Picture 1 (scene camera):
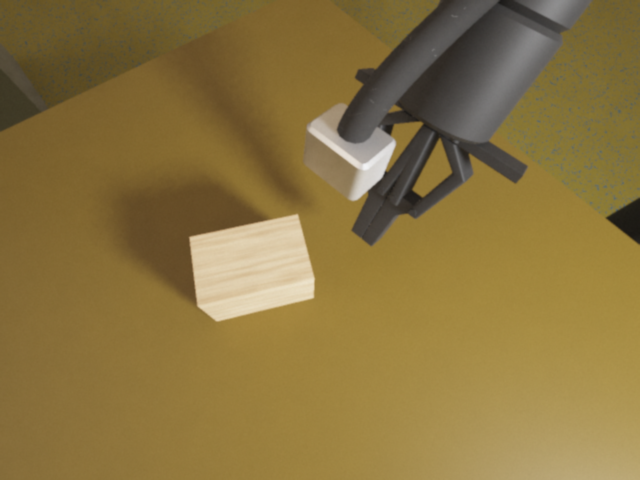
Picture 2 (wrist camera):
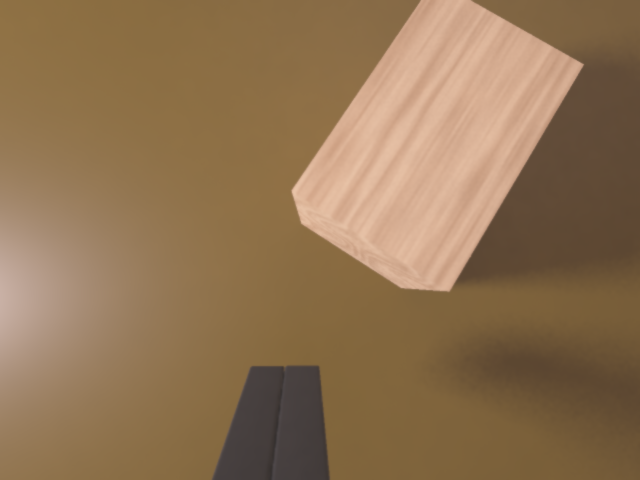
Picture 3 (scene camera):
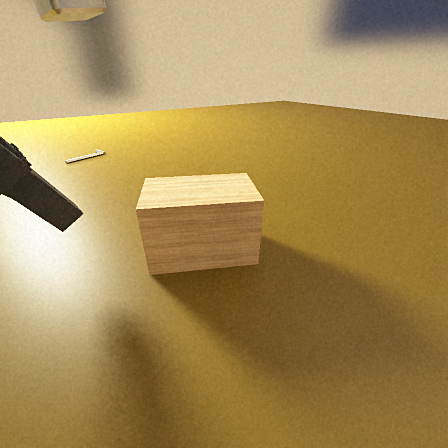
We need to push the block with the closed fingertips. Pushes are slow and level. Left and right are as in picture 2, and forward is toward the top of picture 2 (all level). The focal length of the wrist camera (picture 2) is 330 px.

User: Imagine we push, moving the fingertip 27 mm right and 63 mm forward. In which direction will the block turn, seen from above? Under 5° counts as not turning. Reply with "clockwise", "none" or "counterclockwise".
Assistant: clockwise
